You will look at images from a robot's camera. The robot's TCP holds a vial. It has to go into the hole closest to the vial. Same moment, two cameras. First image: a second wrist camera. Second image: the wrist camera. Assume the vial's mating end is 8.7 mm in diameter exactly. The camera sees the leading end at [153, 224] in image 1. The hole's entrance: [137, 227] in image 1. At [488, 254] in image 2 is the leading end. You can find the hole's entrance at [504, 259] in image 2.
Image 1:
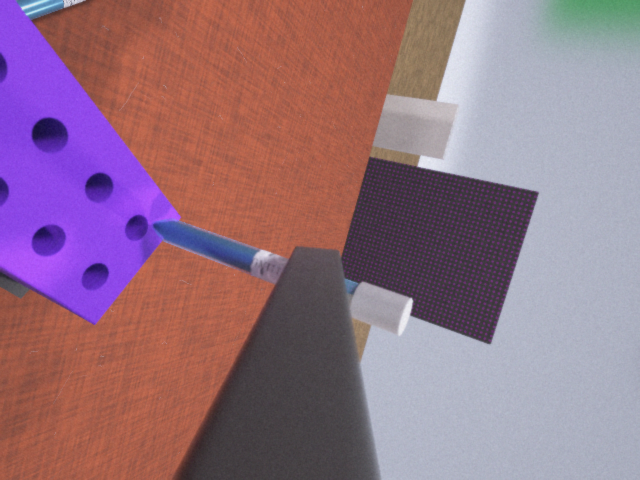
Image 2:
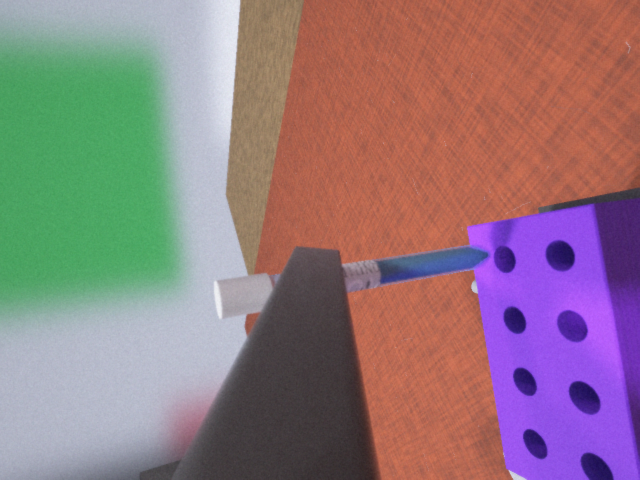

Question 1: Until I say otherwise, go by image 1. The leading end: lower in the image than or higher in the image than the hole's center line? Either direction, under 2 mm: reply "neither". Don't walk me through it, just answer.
Higher
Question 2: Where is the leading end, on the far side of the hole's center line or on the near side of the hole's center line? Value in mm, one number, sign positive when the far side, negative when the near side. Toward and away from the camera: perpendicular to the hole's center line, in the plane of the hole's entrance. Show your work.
Image 1: leading end at [153, 224], hole at [137, 227]
Image 2: leading end at [488, 254], hole at [504, 259]
Let g be the gap along the axis, d the offset away from image 1's camera, and s the offset downward in image 1
s ≈ -3.2 mm
In image 1 it looks 4.6 mm out along the axis: 0.68 g + 0.73 d + 0.01 s = 4.6
In image 2 it looks -2.8 mm across the axis (down is positive): -0.96 d - 0.28 s = -2.8
Solving: g = 2.7 mm, d = 3.8 mm
So: 3.8
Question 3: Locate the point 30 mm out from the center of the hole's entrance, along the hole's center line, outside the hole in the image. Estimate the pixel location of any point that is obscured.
[200, 252]
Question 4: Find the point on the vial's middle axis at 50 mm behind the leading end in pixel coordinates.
[267, 266]
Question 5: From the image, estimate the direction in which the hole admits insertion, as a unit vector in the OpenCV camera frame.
[-0.87, -0.27, 0.41]
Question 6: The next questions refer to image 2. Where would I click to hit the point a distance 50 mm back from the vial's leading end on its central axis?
[364, 275]
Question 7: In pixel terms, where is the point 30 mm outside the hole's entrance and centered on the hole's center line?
[434, 272]
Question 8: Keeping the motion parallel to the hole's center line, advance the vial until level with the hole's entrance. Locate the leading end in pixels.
[493, 253]
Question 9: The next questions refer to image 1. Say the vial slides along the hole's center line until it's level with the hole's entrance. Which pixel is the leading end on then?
[148, 222]
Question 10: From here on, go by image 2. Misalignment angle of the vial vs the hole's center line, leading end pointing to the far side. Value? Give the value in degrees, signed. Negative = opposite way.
0
